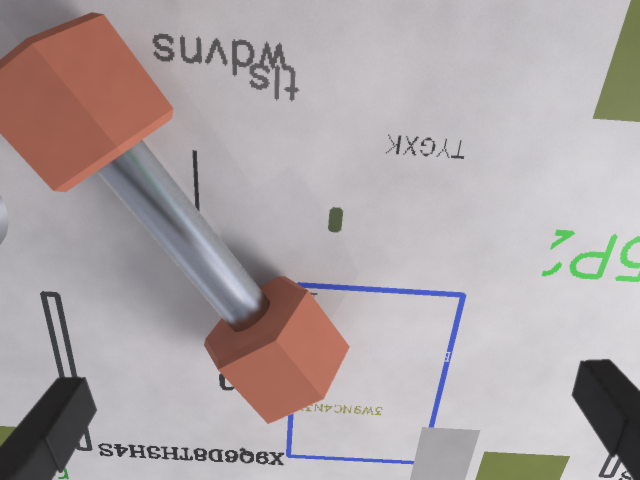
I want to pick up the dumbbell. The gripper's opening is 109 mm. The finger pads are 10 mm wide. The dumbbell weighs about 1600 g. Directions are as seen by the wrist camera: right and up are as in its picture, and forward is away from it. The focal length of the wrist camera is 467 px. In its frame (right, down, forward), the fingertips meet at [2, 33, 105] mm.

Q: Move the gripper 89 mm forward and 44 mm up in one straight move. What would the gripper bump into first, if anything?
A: Nothing

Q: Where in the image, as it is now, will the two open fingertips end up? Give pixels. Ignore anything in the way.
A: [196, 218] and [458, 207]

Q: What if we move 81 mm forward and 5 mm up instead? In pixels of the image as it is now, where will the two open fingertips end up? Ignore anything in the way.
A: [190, 314] and [463, 304]

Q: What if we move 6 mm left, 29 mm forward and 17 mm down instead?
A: [120, 417] and [498, 405]

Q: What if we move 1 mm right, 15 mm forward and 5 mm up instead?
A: [124, 356] and [546, 342]

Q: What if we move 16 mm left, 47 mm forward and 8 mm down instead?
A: [113, 370] and [447, 359]

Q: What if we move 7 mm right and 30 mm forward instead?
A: [167, 359] and [544, 346]

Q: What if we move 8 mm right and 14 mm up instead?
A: [125, 330] and [610, 313]

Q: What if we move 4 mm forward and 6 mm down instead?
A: [99, 413] and [567, 398]
